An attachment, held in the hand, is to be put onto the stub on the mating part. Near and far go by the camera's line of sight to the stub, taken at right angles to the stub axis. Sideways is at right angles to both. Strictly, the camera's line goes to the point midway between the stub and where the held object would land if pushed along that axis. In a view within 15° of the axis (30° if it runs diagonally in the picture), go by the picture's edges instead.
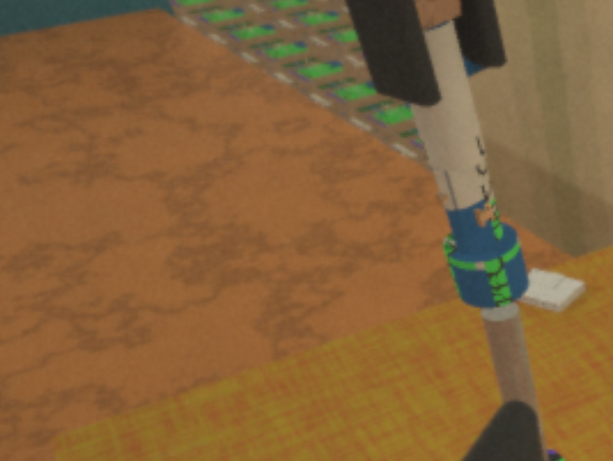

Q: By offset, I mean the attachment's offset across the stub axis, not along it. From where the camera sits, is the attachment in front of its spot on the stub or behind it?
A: in front
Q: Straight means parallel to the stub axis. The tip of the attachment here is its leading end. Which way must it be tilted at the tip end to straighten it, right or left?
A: left
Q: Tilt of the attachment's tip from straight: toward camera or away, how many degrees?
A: Away, 3°
